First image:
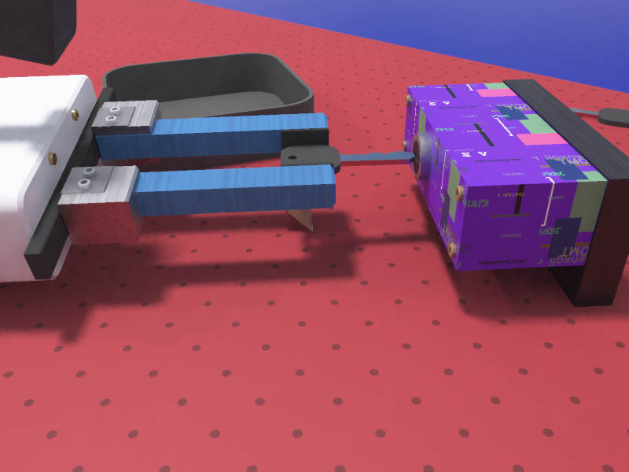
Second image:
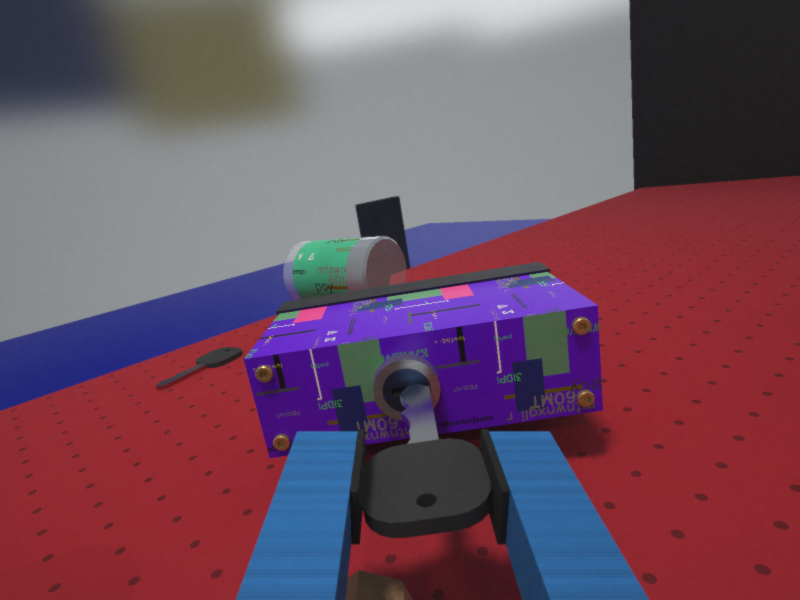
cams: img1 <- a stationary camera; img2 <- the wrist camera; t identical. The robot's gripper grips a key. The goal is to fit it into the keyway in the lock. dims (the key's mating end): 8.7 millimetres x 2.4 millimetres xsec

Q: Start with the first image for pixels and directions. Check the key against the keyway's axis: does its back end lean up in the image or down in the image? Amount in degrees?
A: 0 degrees
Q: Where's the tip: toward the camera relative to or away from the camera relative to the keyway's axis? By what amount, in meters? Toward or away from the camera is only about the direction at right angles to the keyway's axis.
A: Toward, 0.003 m
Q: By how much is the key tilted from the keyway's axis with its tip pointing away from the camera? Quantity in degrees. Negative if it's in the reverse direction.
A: 1
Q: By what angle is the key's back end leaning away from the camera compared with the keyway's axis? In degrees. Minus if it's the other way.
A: -1
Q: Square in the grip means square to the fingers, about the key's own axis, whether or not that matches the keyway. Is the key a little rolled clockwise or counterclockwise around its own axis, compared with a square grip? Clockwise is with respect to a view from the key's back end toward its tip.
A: Counterclockwise
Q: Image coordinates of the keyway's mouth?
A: (416, 157)
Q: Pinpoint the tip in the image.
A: (414, 157)
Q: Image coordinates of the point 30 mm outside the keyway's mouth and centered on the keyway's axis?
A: (348, 159)
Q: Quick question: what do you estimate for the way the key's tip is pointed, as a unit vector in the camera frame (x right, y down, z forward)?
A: [1.00, -0.04, 0.04]
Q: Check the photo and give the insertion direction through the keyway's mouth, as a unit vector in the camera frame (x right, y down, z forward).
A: [1.00, -0.04, 0.03]
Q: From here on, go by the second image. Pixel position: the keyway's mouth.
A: (406, 390)
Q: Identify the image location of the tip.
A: (414, 388)
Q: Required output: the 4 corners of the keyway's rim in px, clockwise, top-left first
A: (391, 389), (420, 384), (421, 392), (392, 396)
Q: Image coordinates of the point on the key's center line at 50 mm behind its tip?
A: (426, 496)
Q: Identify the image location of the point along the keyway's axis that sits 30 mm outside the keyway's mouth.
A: (410, 445)
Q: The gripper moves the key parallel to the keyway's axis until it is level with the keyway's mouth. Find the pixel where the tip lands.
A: (414, 386)
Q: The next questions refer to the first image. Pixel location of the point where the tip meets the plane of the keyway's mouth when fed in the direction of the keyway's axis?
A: (417, 157)
